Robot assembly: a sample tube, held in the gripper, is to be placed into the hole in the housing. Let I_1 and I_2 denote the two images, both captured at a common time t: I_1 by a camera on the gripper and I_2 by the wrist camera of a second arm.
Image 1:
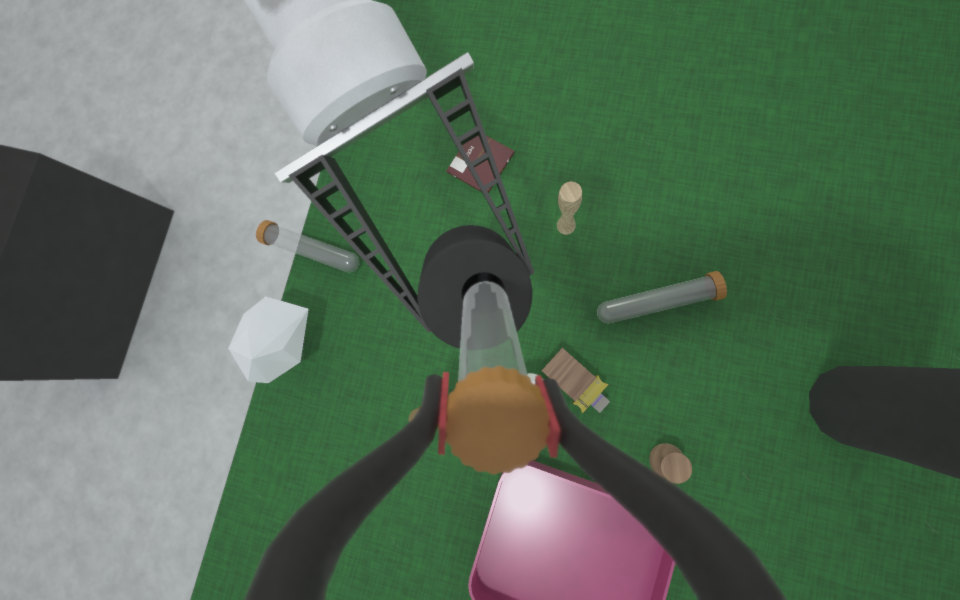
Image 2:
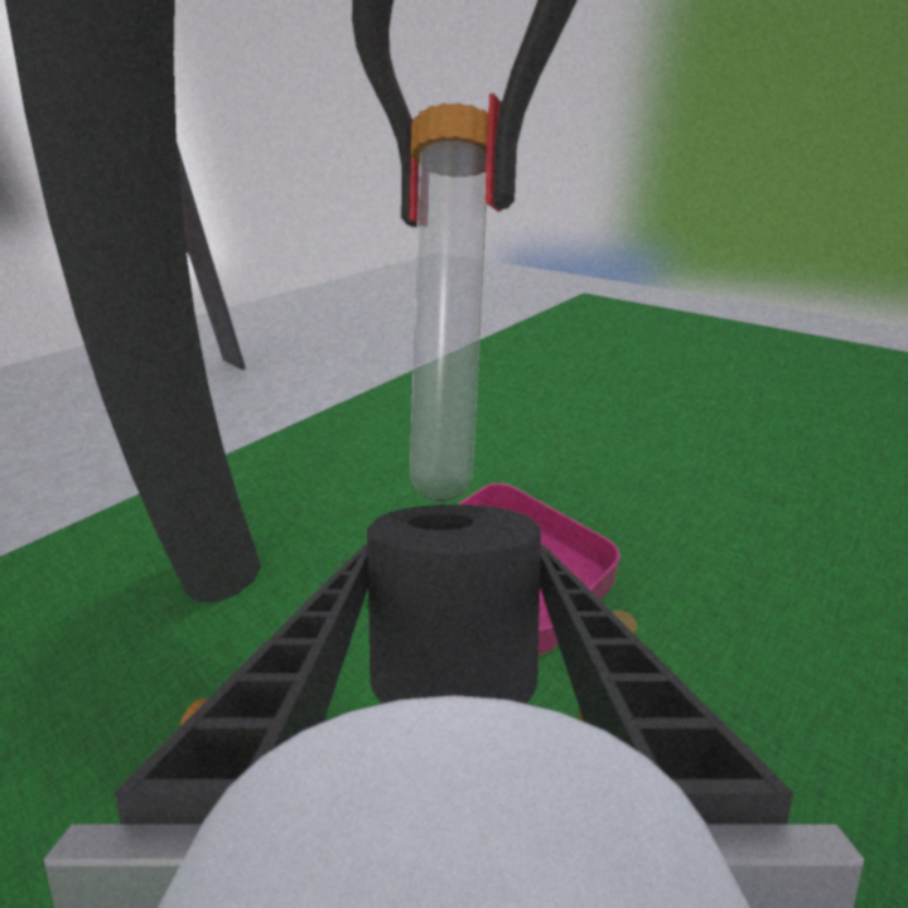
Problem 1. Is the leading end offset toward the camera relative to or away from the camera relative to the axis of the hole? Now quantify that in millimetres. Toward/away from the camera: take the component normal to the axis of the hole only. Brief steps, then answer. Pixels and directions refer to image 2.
Image 2: leading end at [440, 500], hole at [440, 521]
Image 1: leading end at [485, 298], hole at [483, 293]
Let g be the gap along the axis, d the offset away from image 2's camera, and s the offset to the right in image 2
s ≈ -0.2 mm
In image 2 it looks 7.4 mm out along the axis: 0.97 g + 0.25 d = 7.4
In image 1 it looks 2.3 mm out along the axis: 0.28 g + 0.92 d + 0.27 s = 2.3
Solving: g = 7.6 mm, d = 0.3 mm
So: Away, 0.3 mm
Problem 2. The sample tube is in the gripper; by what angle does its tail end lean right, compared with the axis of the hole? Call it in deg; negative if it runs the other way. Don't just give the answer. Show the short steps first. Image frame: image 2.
Leading end at [440, 500]
50 mm back along its center line: [446, 357]
If it were straight, that would be at [439, 357]
The difference has a component of 6.5 px right
At about 2.92 px/mm, that's 6.5 / 2.92 = 2.2 mm
Its tail end leans asin(2.2 / 50) = 3° that way, so its leading end points left
So: +3
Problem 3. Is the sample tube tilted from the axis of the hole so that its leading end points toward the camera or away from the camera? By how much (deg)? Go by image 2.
Away, 2°
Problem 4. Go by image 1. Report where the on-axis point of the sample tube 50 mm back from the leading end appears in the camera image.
[488, 332]
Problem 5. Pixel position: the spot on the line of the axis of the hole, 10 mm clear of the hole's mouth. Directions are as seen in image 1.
[485, 299]
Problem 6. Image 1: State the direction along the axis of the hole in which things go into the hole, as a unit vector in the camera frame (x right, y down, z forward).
[-0.07, -0.29, 0.96]
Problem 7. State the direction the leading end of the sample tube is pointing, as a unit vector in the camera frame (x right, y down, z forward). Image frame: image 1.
[-0.01, -0.29, 0.96]
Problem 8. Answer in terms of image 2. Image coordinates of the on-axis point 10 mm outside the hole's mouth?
[440, 493]
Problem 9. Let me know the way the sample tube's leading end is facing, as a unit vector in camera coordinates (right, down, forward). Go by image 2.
[-0.05, 0.99, 0.14]
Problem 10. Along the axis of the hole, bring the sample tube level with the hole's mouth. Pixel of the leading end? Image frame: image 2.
[440, 521]
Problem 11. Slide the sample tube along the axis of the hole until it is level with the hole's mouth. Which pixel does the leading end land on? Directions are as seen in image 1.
[484, 293]
